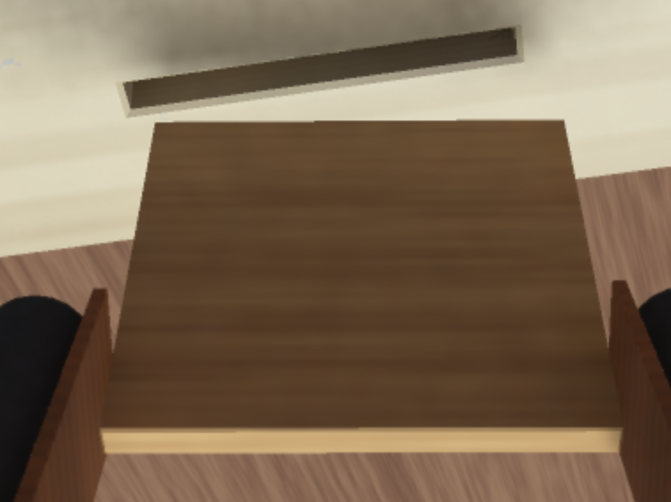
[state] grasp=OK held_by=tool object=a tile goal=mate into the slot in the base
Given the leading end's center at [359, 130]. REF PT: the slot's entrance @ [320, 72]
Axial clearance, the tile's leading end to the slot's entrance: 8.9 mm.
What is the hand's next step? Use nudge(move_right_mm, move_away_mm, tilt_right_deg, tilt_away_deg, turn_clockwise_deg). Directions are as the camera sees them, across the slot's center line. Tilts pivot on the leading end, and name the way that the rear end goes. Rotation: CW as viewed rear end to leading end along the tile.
nudge(-3.2, -0.2, 3, 4, -7)
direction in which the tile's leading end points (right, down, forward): [0.01, -0.60, 0.80]
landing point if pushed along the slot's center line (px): [353, 71]
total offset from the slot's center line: 3.2 mm
